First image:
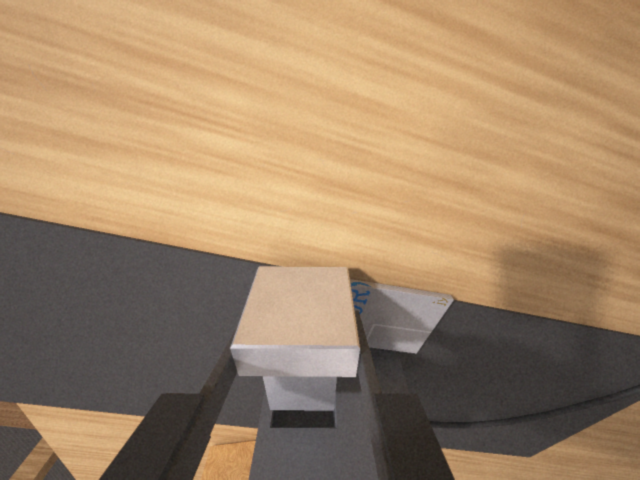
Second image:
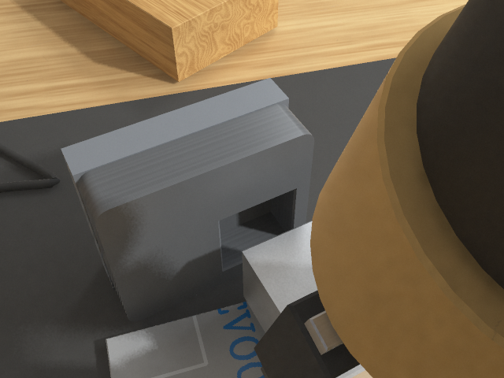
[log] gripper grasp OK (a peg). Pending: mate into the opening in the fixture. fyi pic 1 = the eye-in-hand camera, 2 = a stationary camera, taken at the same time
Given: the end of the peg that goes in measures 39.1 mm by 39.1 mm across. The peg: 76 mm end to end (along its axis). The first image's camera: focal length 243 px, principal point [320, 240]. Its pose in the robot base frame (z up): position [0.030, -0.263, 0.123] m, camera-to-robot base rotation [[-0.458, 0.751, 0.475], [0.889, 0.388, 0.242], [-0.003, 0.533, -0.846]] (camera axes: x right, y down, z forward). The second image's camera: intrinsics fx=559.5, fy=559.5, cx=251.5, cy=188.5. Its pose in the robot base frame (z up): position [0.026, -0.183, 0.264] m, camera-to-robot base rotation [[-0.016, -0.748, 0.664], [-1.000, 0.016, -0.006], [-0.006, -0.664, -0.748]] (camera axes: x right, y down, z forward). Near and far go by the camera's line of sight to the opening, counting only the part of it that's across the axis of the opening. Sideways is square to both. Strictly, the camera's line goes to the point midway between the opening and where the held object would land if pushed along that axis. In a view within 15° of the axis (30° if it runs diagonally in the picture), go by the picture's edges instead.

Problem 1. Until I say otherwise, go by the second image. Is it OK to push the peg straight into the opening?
Yes. It's lined up and straight, so push it straight in.

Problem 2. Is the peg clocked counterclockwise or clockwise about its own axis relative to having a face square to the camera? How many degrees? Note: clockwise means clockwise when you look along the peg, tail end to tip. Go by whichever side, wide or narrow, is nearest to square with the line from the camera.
clockwise, 20°
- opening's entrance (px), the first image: [305, 392]
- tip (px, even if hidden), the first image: [304, 378]
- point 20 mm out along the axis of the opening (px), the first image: [304, 377]
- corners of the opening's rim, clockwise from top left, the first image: [280, 364], [332, 364], [335, 426], [271, 426]
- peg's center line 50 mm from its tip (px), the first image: [301, 331]
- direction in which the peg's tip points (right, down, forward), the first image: [-0.01, 0.85, 0.53]
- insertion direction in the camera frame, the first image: [0.00, 0.85, 0.53]
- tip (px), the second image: [276, 257]
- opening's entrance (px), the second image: [258, 231]
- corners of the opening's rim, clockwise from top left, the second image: [220, 221], [294, 190], [291, 239], [223, 270]
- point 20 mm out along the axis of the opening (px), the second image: [277, 259]
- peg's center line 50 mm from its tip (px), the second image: [332, 340]
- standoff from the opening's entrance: 18.7 mm
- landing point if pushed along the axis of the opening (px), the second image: [258, 231]
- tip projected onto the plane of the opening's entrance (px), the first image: [304, 392]
